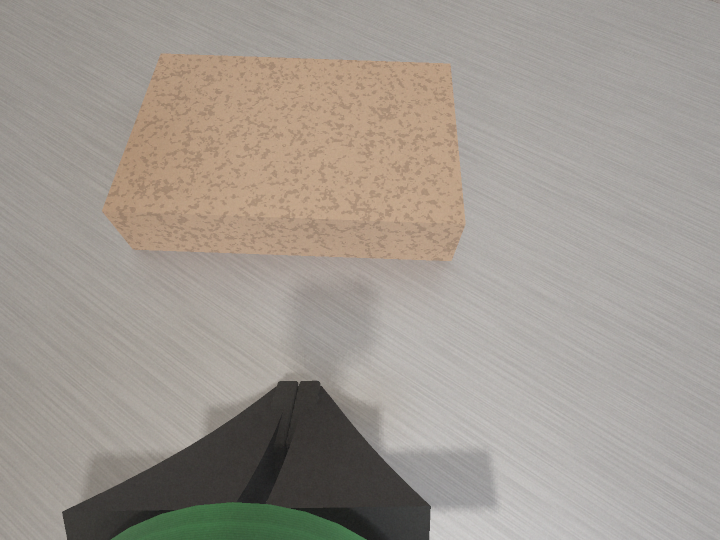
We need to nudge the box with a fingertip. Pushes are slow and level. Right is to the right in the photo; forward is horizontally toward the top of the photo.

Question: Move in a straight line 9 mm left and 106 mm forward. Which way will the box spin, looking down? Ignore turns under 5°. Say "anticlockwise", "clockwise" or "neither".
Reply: neither

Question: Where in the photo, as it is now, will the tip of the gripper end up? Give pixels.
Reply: (293, 144)
